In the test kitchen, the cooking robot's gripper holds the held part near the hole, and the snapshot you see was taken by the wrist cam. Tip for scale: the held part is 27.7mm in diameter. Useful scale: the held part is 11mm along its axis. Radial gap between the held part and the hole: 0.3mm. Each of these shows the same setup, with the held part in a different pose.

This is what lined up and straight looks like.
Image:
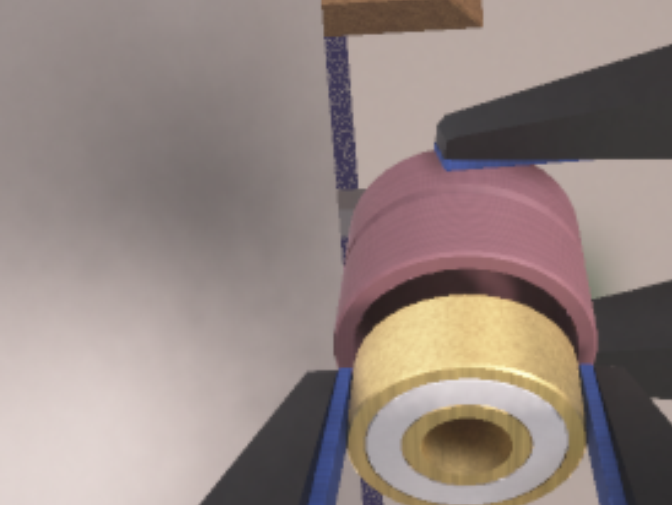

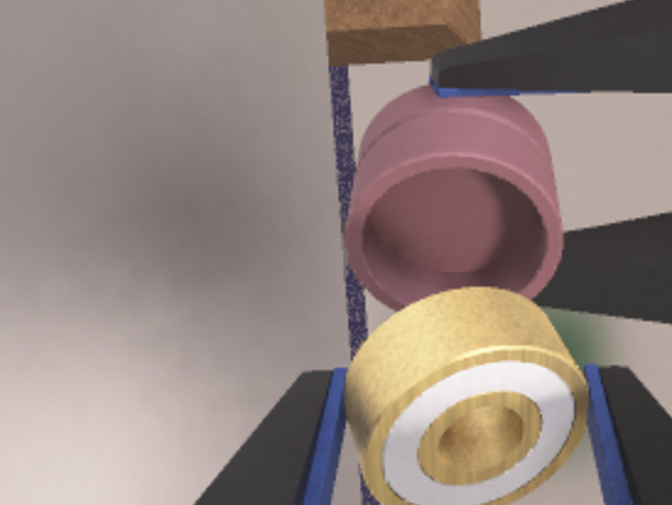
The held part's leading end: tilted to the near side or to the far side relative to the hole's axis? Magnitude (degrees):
far side, 2°
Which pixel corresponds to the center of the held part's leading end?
(453, 376)
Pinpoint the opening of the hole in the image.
(454, 246)

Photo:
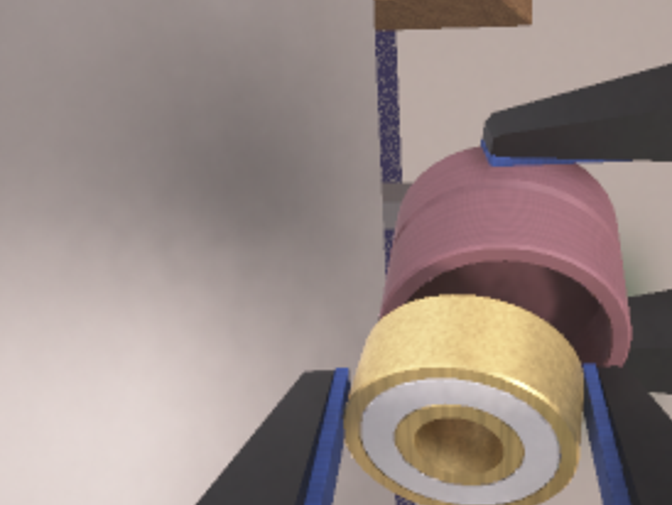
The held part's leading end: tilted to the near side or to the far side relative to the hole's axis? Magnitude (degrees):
0°
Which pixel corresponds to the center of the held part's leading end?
(472, 375)
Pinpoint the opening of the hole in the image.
(503, 342)

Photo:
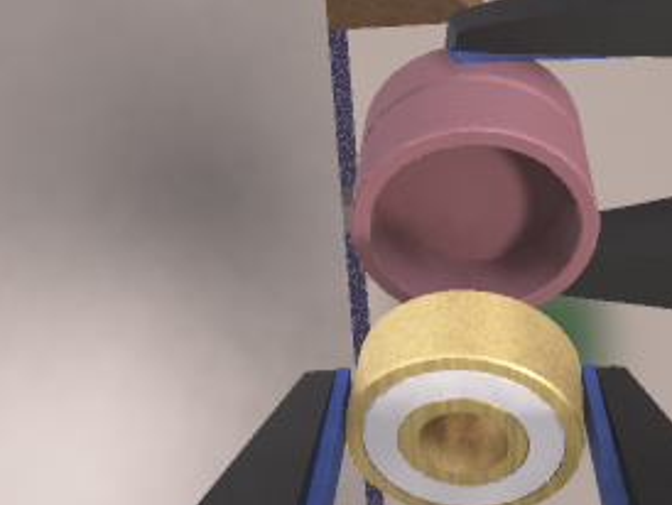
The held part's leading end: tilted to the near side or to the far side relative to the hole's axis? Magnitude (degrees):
far side, 3°
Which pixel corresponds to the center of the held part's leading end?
(469, 376)
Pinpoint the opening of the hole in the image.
(475, 233)

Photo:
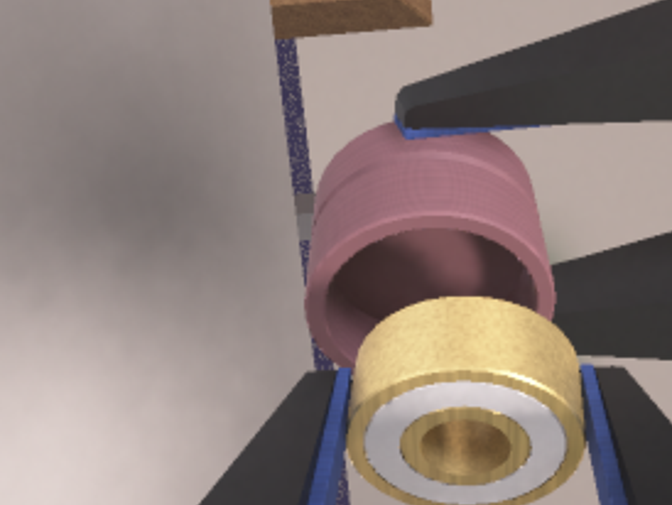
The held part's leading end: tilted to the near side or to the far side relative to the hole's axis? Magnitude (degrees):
near side, 1°
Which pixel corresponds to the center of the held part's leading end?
(467, 375)
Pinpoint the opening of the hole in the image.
(431, 311)

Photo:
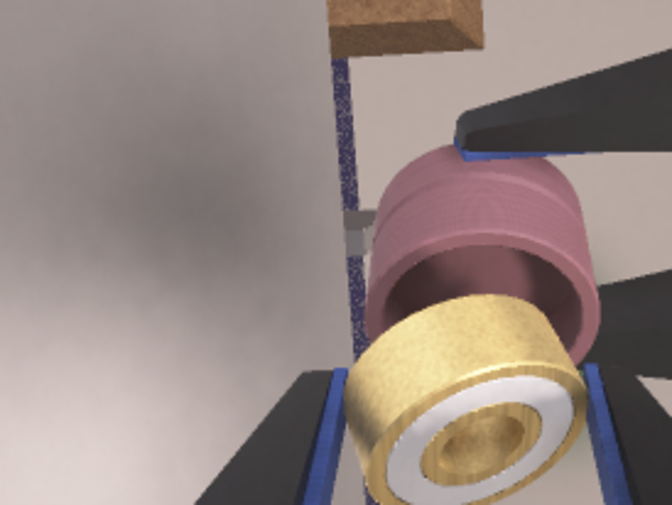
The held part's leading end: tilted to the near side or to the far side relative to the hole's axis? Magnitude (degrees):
near side, 5°
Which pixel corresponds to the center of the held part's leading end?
(451, 376)
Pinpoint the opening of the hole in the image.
(482, 323)

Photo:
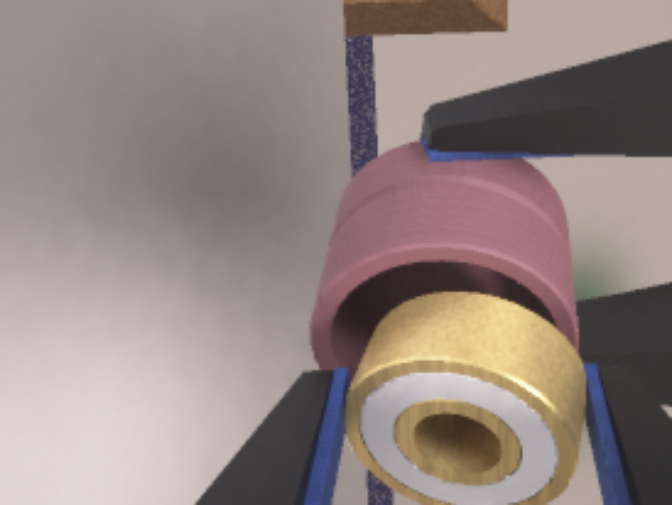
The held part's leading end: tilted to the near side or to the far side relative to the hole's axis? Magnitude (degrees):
far side, 1°
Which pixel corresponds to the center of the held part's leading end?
(476, 376)
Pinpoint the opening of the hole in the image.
(444, 347)

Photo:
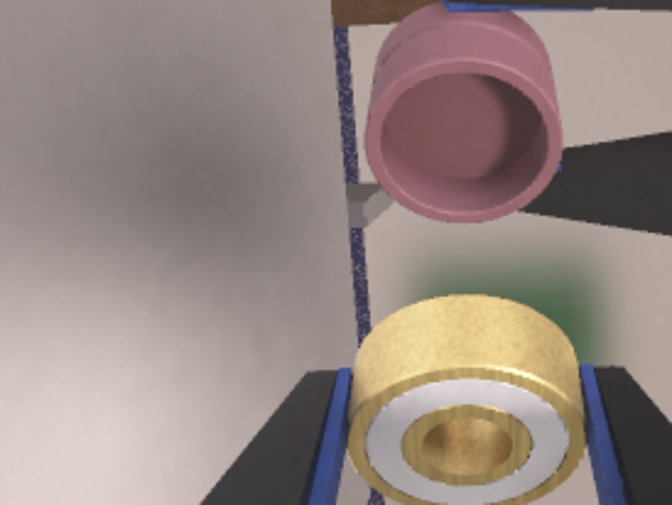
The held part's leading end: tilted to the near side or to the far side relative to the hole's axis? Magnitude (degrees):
0°
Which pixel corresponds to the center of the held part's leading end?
(466, 375)
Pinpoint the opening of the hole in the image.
(464, 147)
